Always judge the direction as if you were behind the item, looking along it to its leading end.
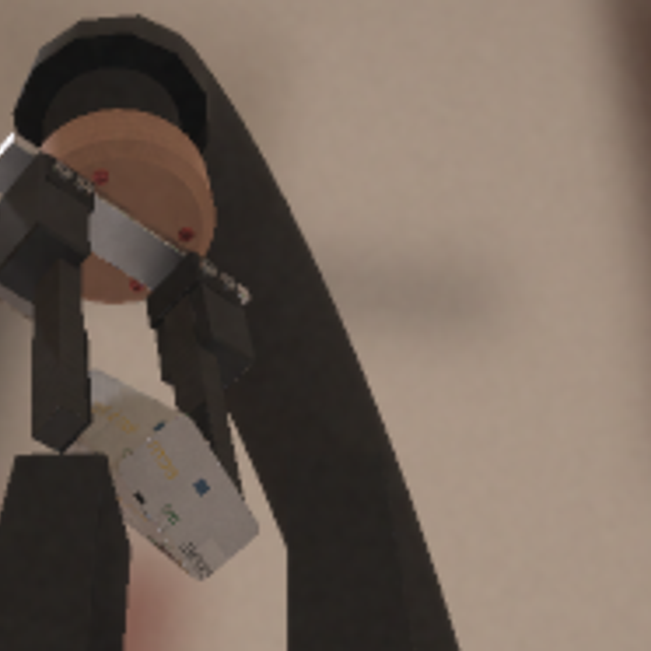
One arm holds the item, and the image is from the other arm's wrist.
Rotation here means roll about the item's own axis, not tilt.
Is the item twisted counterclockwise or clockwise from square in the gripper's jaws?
Counterclockwise

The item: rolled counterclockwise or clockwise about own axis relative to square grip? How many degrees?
24 degrees counterclockwise
